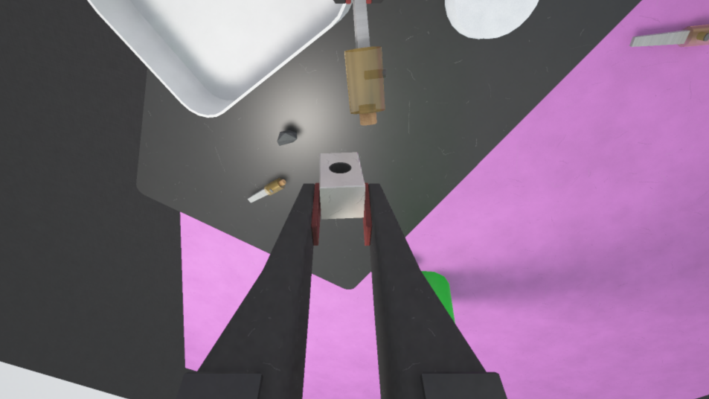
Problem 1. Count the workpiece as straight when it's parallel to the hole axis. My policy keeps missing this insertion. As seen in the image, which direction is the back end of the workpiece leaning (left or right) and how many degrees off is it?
Left, 7 degrees
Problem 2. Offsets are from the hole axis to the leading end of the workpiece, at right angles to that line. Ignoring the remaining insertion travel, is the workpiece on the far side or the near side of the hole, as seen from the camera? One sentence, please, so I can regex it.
It is on the far side.
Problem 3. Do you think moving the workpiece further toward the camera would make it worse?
No
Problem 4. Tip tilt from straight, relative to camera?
14° toward the camera.
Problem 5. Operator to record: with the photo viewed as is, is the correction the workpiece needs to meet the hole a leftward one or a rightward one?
Leftward
